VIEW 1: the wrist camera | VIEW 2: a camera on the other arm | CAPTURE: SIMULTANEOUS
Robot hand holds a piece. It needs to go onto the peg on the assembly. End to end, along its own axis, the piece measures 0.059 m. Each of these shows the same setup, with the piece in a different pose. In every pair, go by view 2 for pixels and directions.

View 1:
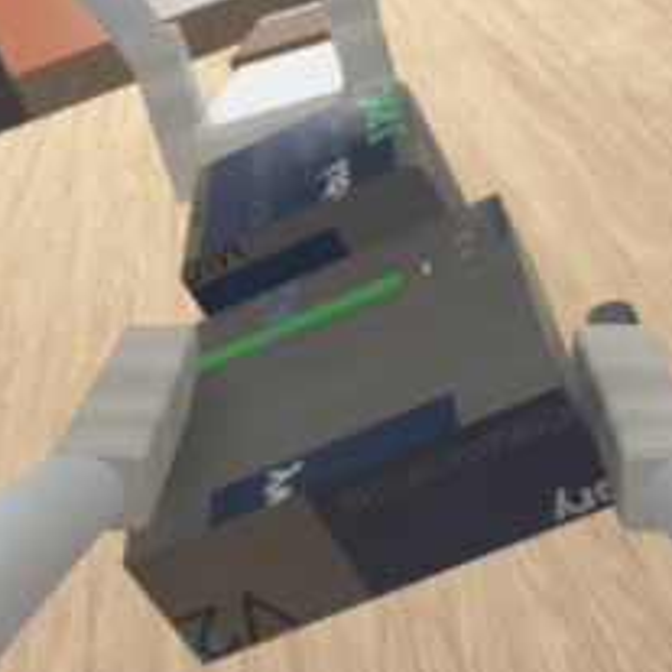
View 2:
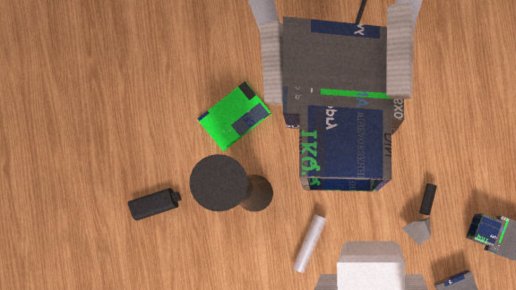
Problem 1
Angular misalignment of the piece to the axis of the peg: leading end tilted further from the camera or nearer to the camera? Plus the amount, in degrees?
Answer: nearer, 14°
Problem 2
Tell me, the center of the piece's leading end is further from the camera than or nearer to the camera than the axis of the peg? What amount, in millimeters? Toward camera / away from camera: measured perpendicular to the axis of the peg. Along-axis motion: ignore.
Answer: further, 1 mm
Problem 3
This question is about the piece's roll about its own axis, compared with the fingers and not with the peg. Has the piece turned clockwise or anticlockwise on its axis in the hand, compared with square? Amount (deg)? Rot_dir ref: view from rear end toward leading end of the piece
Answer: anticlockwise, 25°
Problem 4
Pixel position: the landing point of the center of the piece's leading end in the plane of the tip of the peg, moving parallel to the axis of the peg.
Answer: (344, 247)

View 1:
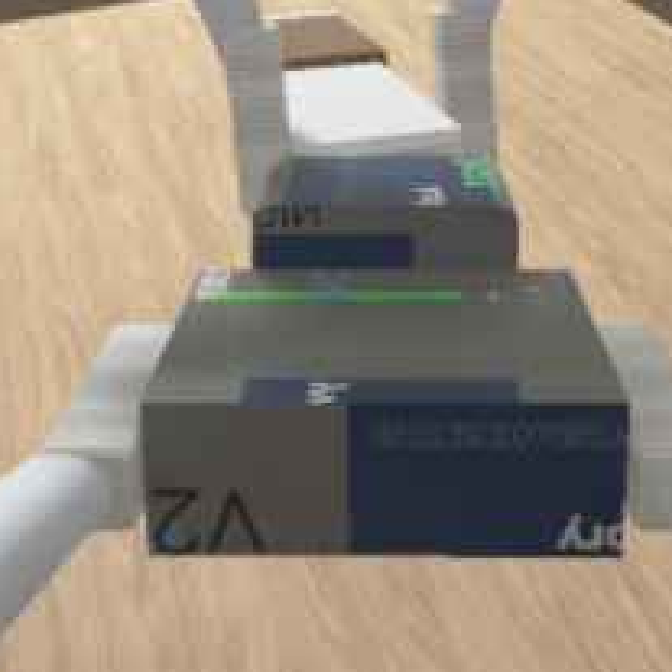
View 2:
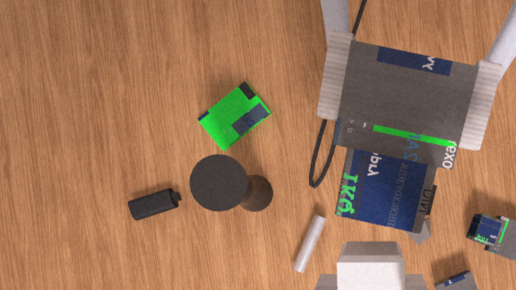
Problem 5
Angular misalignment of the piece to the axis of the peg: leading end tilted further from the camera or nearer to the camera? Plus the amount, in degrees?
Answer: 0°
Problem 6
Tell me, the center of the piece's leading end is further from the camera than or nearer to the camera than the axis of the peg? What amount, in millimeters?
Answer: further, 3 mm
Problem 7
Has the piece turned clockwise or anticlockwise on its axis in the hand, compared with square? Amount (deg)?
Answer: 0°
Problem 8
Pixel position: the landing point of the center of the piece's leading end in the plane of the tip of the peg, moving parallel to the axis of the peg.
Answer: (379, 246)

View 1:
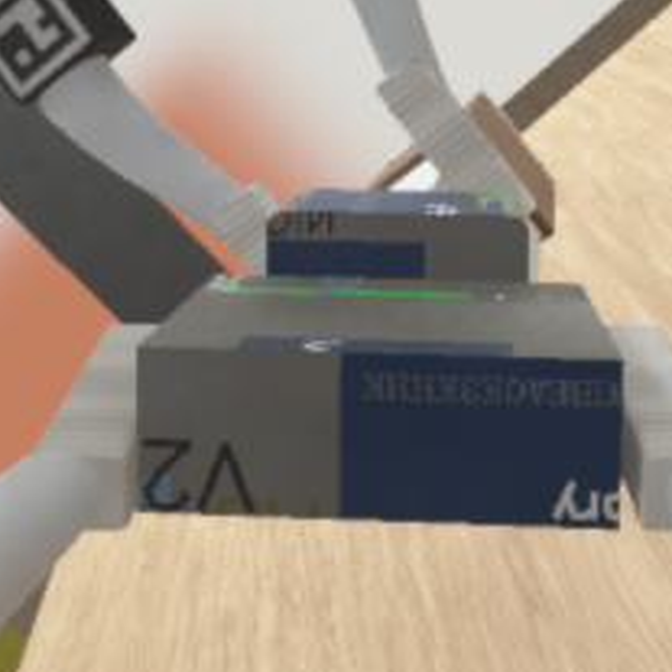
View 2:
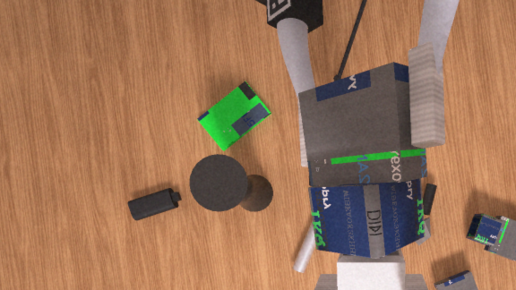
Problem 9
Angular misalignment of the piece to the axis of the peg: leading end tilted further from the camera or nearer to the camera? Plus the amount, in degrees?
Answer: 0°
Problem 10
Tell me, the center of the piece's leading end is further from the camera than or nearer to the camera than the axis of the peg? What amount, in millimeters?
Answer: nearer, 2 mm
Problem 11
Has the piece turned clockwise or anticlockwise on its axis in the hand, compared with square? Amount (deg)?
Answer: clockwise, 1°
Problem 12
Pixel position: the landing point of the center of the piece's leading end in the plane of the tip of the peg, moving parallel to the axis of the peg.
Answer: (371, 249)

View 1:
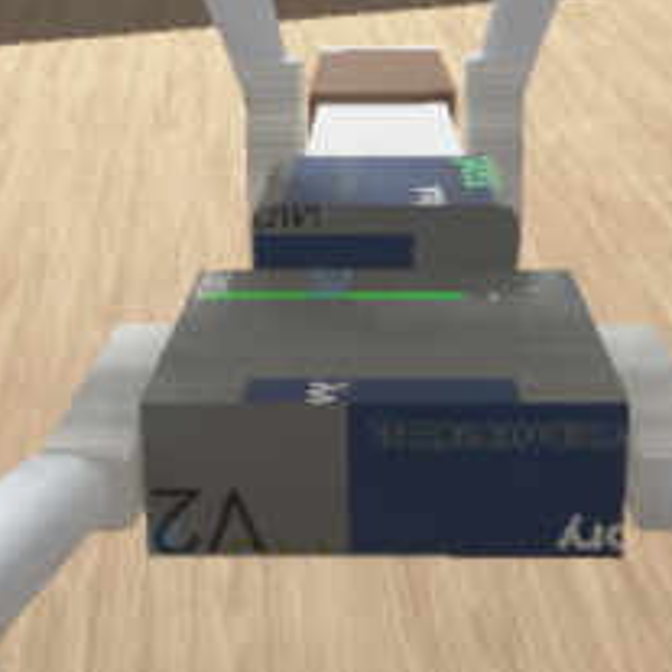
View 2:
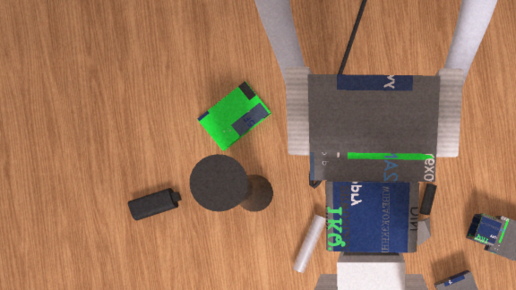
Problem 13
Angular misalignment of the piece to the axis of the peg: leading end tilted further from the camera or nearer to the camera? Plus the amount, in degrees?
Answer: nearer, 1°
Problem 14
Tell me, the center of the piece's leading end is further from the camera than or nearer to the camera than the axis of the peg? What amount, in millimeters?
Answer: nearer, 2 mm
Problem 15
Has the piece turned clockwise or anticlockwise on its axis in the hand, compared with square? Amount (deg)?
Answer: 0°
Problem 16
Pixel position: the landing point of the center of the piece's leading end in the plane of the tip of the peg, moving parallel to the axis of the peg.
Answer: (371, 249)

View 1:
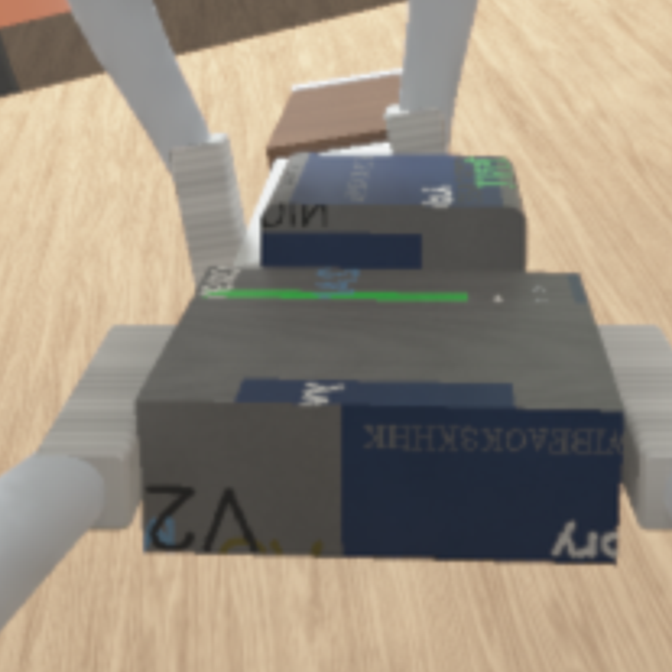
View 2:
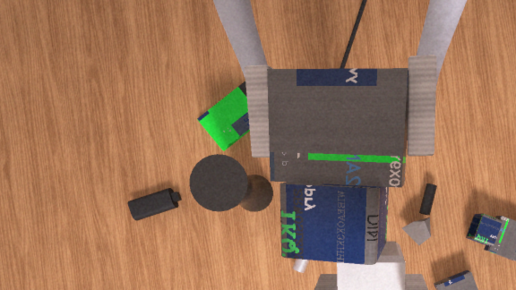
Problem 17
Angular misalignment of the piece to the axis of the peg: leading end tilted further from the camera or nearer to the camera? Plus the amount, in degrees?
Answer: 0°
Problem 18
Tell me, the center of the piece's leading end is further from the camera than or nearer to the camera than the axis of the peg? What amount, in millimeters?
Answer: nearer, 10 mm
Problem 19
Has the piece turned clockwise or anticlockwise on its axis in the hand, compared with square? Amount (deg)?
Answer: 0°
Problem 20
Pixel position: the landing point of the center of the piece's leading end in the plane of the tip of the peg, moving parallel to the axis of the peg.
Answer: (339, 255)
